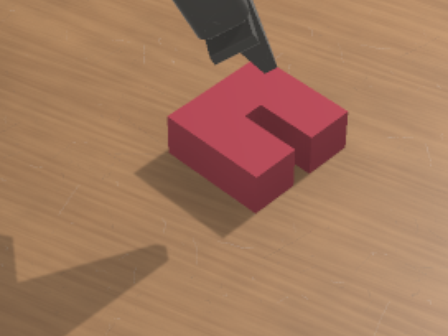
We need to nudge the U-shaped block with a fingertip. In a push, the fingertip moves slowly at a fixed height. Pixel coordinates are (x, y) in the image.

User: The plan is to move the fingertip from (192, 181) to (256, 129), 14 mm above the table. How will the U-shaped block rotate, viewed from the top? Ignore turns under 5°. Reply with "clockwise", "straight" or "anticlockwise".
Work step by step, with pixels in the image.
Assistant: In the image, it goes mostly right.
The center of mass is at (255, 130).
The push's line passes through the center of mass.
Pushing right, through the center of mass, slides it with almost no turn.
Answer: straight
